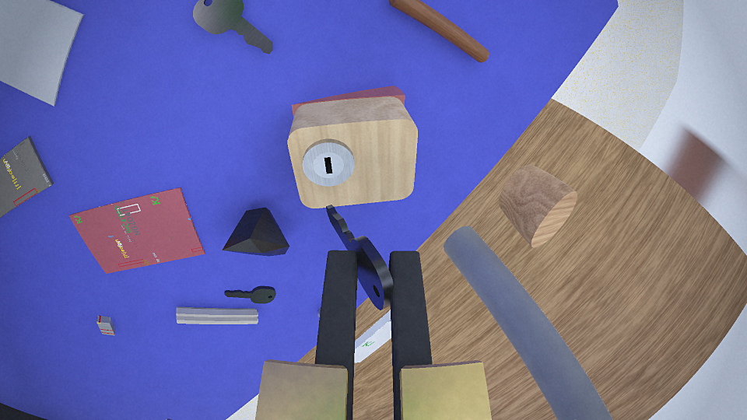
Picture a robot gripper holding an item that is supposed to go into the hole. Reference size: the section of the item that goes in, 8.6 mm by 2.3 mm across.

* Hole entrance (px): [328, 165]
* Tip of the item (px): [329, 207]
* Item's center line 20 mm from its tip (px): [350, 242]
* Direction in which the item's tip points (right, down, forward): [-0.47, -0.59, 0.65]
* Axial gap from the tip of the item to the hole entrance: 29.8 mm
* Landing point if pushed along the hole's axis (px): [328, 165]

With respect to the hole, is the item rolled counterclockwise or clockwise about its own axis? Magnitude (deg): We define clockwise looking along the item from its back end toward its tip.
2° clockwise

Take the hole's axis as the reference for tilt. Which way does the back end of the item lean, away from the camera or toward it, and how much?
Toward the camera, 3 degrees.

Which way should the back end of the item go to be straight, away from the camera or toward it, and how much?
Away from the camera, 3 degrees.

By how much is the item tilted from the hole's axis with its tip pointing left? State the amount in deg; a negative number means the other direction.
21
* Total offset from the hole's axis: 0.2 mm
